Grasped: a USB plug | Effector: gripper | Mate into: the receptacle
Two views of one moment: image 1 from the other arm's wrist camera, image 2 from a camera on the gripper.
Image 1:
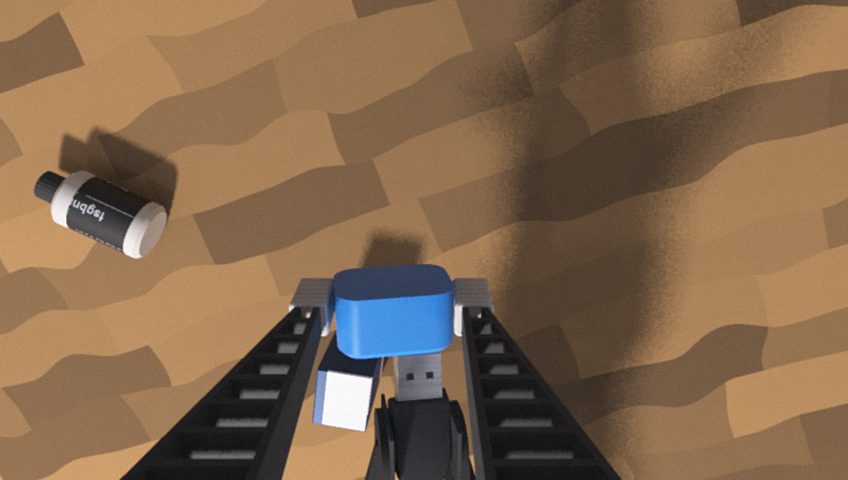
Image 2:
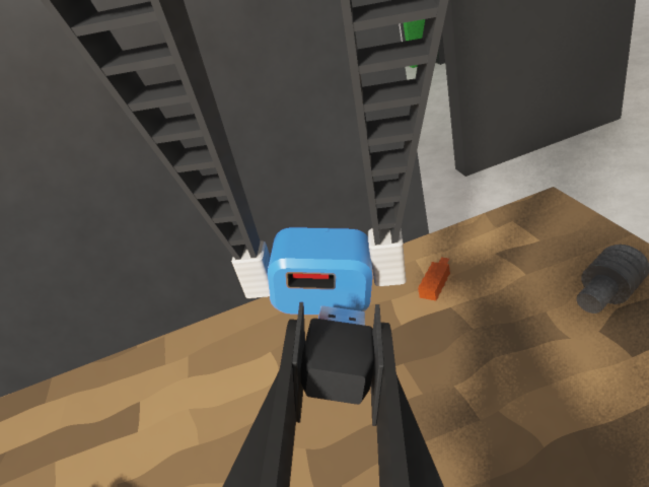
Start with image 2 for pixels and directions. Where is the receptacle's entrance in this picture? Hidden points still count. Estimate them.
(310, 280)

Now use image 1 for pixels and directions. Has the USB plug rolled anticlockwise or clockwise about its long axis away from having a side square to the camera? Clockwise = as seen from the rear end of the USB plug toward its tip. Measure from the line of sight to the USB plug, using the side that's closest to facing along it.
Clockwise

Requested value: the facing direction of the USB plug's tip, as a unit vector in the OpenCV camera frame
[-0.03, -1.00, 0.03]

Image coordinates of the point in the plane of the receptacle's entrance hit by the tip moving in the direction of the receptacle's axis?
(416, 332)

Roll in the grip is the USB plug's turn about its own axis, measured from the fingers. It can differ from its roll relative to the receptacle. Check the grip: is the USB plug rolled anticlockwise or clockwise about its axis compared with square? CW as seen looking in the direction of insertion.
Clockwise

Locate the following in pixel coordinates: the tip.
(417, 352)

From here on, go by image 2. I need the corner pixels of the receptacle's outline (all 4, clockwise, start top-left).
(287, 273), (334, 274), (333, 288), (288, 286)

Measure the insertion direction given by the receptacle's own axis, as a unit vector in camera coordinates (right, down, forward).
[0.05, -0.61, 0.79]

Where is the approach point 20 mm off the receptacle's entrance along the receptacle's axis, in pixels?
(305, 337)

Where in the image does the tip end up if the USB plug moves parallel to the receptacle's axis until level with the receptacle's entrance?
(342, 300)

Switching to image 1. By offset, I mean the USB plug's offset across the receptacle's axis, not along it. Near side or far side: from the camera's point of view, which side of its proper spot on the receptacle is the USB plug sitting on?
Far side

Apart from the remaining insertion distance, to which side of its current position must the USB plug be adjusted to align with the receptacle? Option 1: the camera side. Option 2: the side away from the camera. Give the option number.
1

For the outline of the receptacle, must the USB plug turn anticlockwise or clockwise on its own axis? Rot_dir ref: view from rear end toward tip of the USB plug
Anticlockwise

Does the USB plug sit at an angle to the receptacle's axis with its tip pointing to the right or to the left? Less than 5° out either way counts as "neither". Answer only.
neither

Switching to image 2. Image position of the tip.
(341, 315)

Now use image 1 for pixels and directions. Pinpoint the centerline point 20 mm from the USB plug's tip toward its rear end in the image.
(419, 429)

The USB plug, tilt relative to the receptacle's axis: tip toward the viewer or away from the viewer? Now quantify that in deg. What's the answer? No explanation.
20° away

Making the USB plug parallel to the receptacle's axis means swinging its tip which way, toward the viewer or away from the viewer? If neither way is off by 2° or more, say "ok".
Toward

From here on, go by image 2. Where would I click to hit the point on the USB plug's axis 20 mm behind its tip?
(338, 354)

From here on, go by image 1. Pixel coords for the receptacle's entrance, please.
(387, 347)

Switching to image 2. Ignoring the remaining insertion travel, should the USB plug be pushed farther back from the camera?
No.

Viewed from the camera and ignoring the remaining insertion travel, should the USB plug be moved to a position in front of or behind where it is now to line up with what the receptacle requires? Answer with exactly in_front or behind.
in_front
